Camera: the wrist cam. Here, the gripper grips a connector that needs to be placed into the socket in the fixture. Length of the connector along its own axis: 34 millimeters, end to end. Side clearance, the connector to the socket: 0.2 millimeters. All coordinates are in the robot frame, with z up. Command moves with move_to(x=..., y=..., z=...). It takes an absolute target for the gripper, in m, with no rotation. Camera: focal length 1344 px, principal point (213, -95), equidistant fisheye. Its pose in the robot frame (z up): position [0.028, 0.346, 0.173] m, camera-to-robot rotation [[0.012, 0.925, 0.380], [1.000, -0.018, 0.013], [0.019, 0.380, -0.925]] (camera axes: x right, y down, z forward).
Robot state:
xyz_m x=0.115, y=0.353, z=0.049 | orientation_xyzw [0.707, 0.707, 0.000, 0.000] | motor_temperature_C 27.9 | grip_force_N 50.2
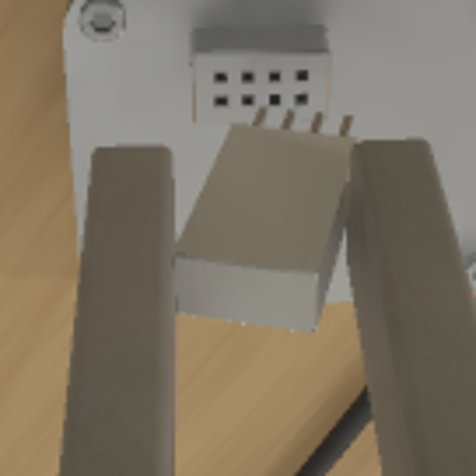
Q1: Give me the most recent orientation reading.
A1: [0.707, 0.707, 0.000, 0.000]
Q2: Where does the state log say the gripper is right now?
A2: x=0.115, y=0.353, z=0.049
